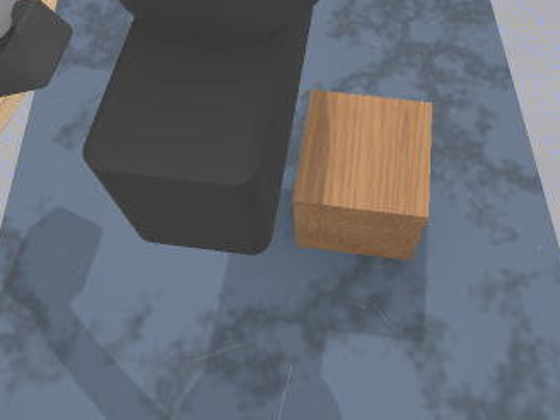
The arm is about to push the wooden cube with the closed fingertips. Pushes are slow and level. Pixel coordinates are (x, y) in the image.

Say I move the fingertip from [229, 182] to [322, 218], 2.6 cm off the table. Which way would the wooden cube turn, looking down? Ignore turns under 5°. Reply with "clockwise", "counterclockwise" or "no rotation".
counterclockwise
